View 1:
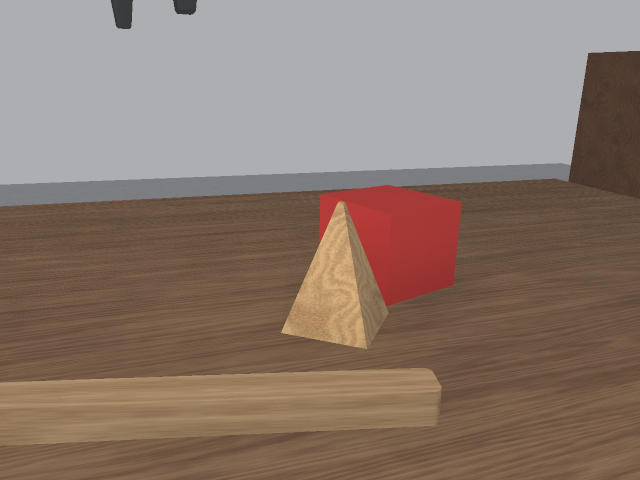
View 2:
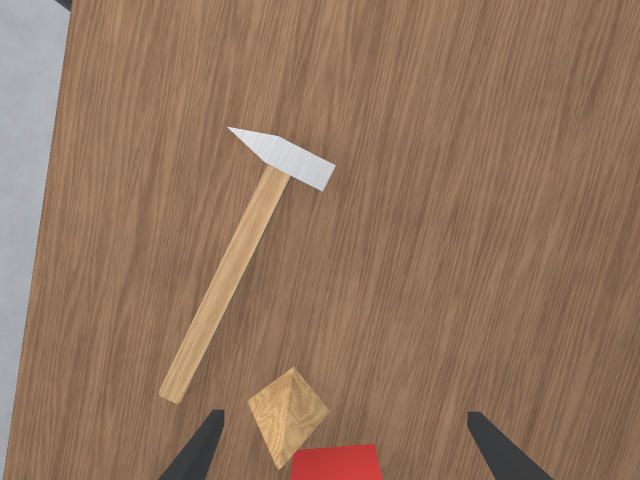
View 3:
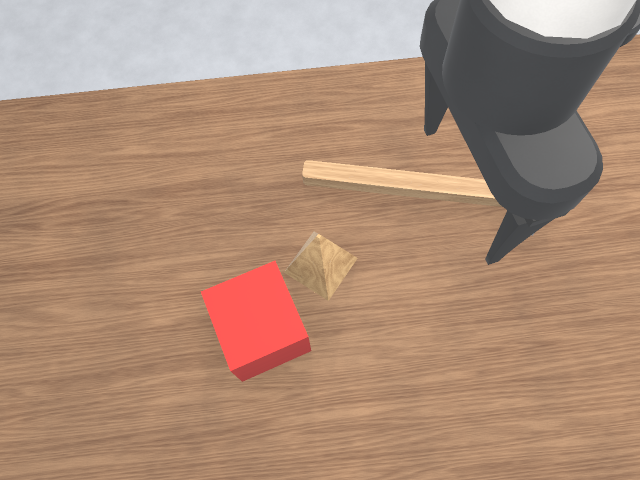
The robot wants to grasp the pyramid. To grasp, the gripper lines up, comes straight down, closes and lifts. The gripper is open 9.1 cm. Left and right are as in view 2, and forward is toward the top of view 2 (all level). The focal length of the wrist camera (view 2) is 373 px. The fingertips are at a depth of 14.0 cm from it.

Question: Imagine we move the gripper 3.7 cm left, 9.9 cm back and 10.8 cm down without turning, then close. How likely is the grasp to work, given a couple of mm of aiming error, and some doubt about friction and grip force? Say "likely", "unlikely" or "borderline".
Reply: unlikely

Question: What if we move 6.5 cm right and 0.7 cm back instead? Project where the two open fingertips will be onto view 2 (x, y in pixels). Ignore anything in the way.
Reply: [397, 435] and [639, 437]

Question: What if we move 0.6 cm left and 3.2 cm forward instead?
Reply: [206, 333] and [455, 335]
